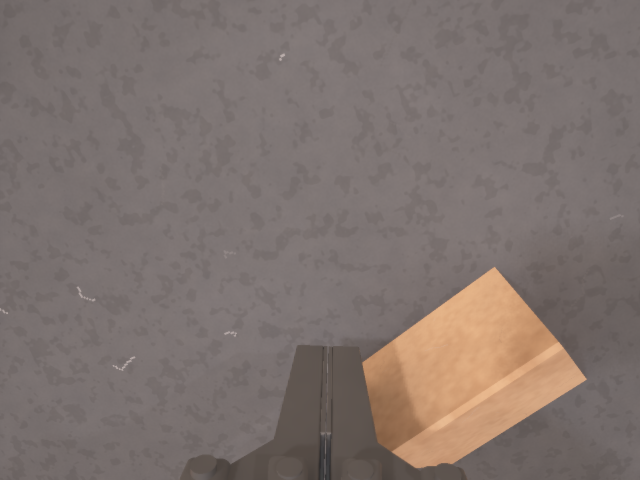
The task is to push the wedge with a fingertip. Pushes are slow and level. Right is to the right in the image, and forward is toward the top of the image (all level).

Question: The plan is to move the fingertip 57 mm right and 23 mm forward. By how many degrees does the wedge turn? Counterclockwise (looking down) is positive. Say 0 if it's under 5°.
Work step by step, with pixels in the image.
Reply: The push goes from (327, 371) to (553, 296).
In the image, it goes mostly right.
The center of mass is at (469, 383). Projected to the push's height, it's at (476, 397).
The push's line passes above the center of mass.
Pushing right, above the center of mass, turns it clockwise.
Answer: -14
